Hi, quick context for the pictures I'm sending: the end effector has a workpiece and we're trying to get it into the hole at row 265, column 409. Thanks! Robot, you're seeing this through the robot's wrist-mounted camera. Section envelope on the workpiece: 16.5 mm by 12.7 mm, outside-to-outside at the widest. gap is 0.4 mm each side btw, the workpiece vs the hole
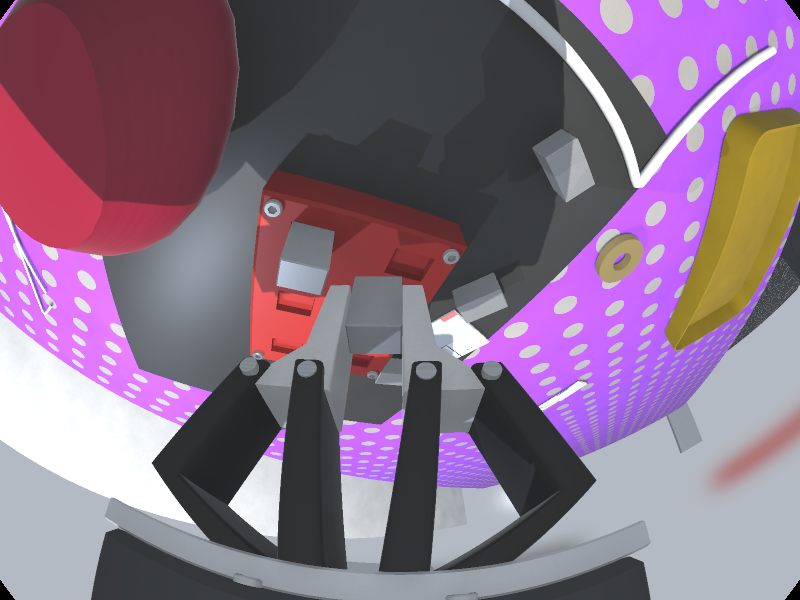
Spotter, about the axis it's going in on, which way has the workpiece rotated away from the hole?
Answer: Counterclockwise

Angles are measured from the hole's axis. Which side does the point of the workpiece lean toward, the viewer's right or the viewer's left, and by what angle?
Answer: The viewer's right, 4°

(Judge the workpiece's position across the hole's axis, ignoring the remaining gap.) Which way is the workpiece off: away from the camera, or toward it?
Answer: toward

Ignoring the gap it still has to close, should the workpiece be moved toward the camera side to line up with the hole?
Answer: No

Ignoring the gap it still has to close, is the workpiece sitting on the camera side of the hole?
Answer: Yes

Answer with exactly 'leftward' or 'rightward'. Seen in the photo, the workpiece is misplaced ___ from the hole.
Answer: leftward

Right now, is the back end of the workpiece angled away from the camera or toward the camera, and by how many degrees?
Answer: Toward the camera, 9 degrees
